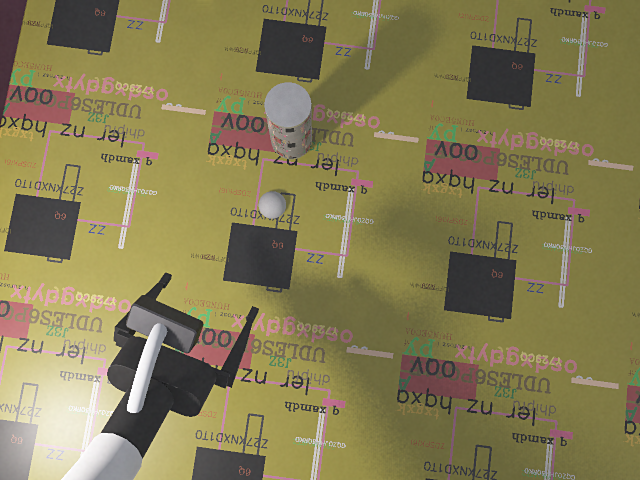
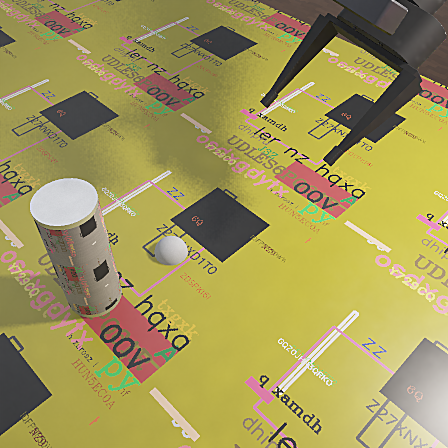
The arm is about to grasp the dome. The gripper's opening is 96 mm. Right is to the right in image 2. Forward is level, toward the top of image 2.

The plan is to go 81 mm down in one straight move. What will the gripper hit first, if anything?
Nothing
